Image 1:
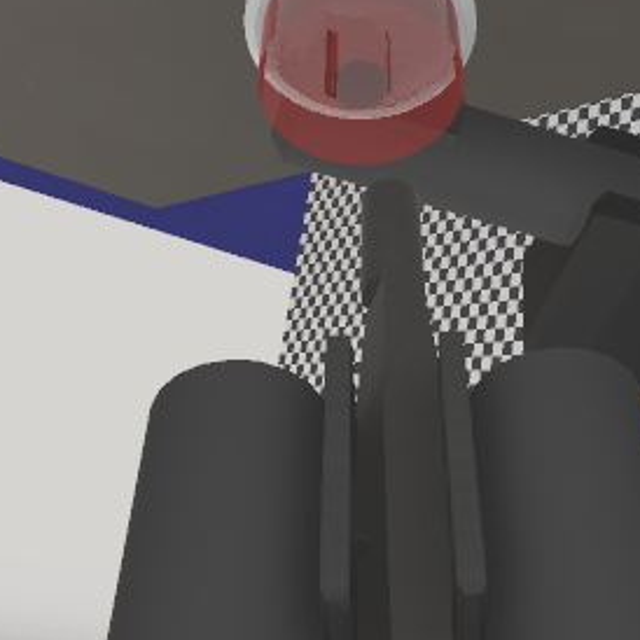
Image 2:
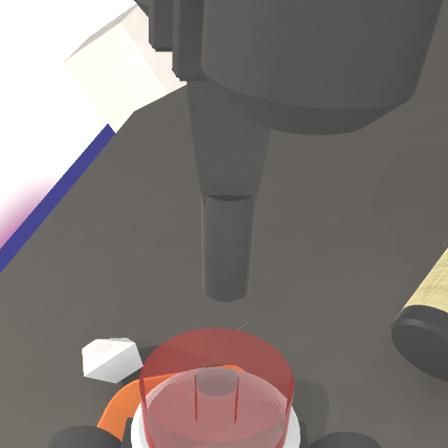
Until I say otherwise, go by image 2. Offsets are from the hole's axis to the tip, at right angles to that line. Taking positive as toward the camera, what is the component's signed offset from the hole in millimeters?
+2 mm
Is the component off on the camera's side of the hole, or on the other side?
the camera's side
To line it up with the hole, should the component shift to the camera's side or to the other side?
the other side
